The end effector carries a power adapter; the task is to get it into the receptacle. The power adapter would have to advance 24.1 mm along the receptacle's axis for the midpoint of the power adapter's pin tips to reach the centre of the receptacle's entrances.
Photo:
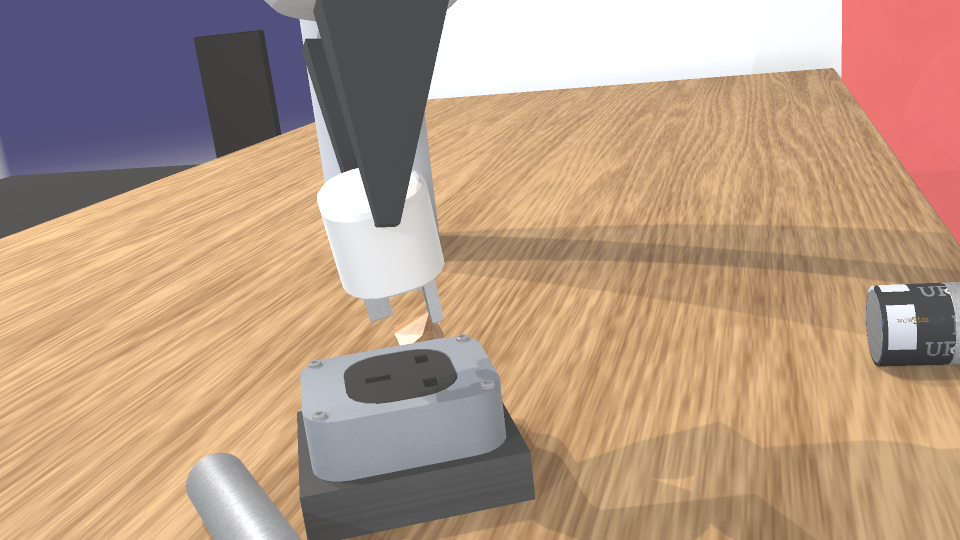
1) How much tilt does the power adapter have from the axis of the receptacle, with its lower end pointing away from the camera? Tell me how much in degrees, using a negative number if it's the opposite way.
13
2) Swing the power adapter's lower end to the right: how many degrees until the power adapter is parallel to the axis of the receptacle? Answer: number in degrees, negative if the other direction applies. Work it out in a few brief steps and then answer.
Lower end at (402, 310)
30 mm back along its center line: (382, 234)
If it were straight, that would be at (390, 225)
The difference has a component of 9.1 px to the left
At about 3.06 px/mm, that's 9.1 / 3.06 = 3.0 mm
Its back end leans asin(3.0 / 30) = 6° that way, so its lower end points to the right
Answer: -6
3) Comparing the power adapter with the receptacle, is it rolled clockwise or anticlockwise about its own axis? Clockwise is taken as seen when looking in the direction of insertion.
anticlockwise
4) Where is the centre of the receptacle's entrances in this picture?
(399, 374)
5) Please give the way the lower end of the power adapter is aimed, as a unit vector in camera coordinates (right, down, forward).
[0.17, 0.84, 0.51]
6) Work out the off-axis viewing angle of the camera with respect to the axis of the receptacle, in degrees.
67
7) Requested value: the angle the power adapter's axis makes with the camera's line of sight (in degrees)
58
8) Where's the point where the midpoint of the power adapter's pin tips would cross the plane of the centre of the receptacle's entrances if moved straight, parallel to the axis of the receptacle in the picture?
(411, 374)
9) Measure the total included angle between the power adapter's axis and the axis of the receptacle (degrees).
15
